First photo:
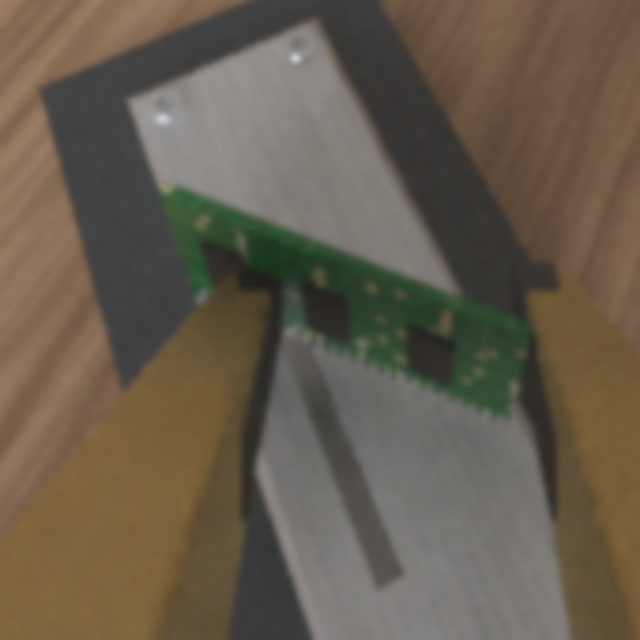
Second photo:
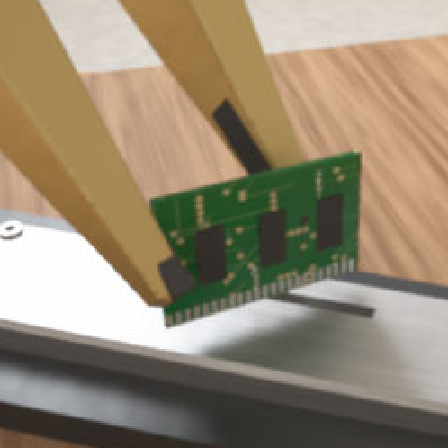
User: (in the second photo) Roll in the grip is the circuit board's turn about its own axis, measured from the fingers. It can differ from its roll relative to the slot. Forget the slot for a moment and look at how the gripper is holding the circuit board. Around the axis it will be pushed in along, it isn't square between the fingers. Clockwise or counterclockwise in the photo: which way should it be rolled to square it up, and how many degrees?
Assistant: counterclockwise, 20.5 degrees

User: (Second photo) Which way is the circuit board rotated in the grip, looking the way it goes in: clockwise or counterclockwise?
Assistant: clockwise

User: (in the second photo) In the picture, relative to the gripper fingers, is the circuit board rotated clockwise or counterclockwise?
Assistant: It's rotated clockwise.

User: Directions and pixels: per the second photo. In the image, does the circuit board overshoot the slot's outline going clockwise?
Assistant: No.

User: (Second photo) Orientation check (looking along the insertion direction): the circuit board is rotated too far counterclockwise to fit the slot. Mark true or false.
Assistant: True

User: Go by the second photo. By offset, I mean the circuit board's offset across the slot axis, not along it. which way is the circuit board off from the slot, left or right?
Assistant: left

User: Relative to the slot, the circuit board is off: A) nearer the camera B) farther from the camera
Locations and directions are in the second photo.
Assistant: A

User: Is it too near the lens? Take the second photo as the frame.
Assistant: Yes
